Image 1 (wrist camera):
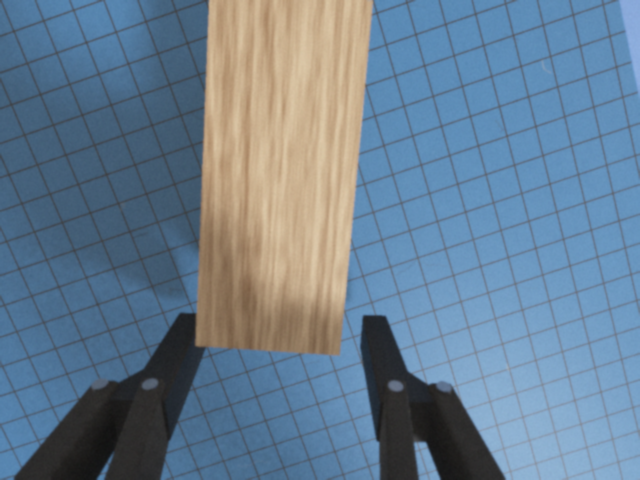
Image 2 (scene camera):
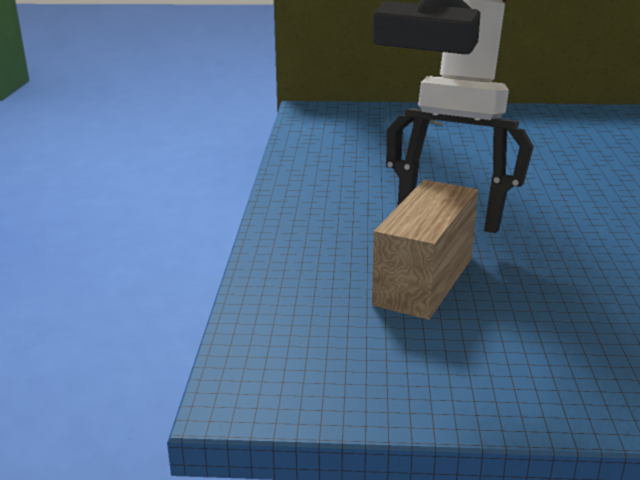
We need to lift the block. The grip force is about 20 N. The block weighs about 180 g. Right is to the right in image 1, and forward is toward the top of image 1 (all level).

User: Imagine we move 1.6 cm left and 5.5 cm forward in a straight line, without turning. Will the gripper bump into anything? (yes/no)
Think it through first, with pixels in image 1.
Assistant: Path of the gripper's tip: [283, 331] to [240, 200]
Height above the table: 2.3 cm to 2.3 cm
After 3.4 cm, a finger hits the block at [339, 237].
Answer: yes
